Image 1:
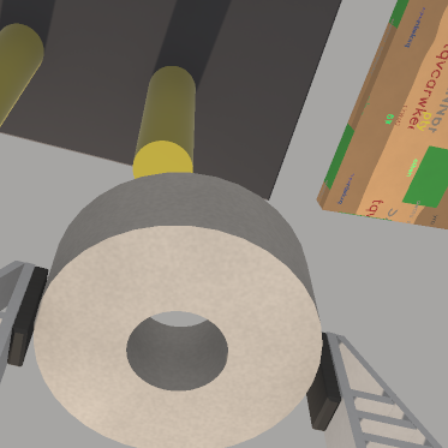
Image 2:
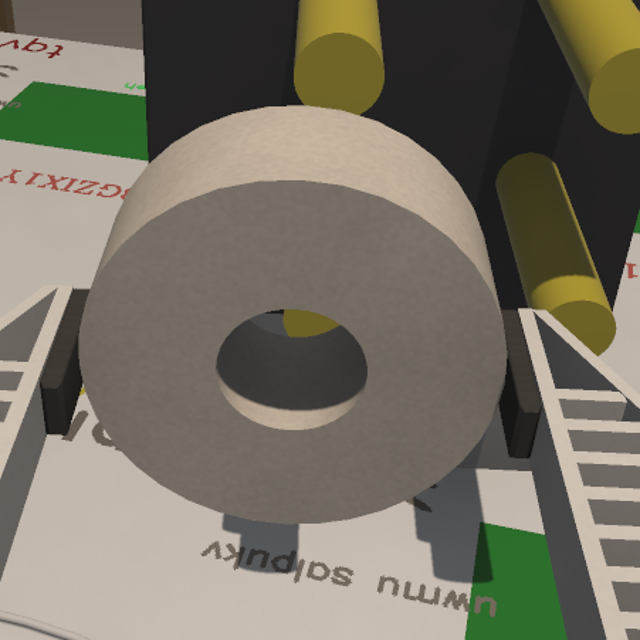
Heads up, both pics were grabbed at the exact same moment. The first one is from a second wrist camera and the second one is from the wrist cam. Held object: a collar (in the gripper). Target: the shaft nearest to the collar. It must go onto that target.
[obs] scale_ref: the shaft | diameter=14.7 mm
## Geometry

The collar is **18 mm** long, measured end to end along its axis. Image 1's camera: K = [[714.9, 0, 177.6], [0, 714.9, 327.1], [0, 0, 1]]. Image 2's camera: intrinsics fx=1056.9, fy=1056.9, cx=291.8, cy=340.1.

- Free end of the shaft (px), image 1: (162, 169)
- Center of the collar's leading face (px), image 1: (180, 290)
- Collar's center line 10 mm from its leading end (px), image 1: (178, 323)
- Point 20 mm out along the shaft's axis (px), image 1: (158, 206)
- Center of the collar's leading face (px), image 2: (296, 282)
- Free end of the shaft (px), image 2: (338, 77)
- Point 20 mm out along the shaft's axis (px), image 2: (339, 130)
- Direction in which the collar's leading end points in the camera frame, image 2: [0.04, -0.58, 0.81]
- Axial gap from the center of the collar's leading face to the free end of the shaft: 56.4 mm
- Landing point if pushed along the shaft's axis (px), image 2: (306, 94)
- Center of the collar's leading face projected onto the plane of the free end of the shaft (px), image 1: (186, 162)
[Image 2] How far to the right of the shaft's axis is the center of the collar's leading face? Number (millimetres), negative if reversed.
-5.2
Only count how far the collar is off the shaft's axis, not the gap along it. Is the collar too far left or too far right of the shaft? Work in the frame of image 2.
left
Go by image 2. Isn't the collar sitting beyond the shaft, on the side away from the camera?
Yes
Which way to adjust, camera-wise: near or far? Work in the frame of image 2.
Near.
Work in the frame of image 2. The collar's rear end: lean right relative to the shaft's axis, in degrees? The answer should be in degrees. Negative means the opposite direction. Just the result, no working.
-0.3
